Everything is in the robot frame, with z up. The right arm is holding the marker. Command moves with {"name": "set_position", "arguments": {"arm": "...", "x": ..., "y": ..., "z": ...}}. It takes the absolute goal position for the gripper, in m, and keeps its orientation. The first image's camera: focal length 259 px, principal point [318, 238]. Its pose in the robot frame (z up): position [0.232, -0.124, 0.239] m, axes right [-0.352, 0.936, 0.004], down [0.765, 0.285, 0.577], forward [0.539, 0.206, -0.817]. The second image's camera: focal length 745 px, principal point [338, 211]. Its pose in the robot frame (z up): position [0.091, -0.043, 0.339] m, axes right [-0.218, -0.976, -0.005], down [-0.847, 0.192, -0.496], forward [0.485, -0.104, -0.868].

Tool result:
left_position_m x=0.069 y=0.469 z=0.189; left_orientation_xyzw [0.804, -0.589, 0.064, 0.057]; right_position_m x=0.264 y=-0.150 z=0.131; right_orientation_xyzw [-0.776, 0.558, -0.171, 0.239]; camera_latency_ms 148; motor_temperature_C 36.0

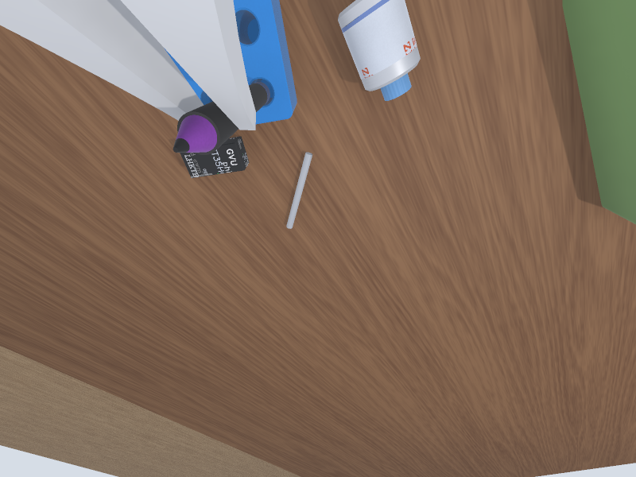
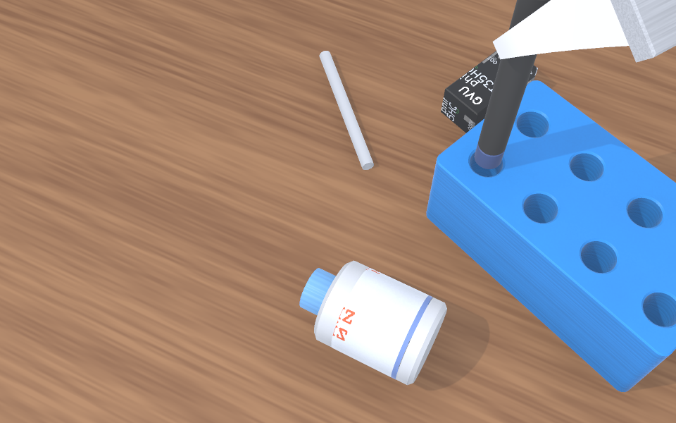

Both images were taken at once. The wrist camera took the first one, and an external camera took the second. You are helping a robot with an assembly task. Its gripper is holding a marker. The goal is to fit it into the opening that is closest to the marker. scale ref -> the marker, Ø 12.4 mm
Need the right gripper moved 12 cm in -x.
{"name": "set_position", "arguments": {"arm": "right", "x": 0.144, "y": -0.150, "z": 0.131}}

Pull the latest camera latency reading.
148 ms

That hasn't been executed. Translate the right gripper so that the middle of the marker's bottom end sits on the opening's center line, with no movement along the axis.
{"name": "set_position", "arguments": {"arm": "right", "x": 0.264, "y": -0.150, "z": 0.131}}
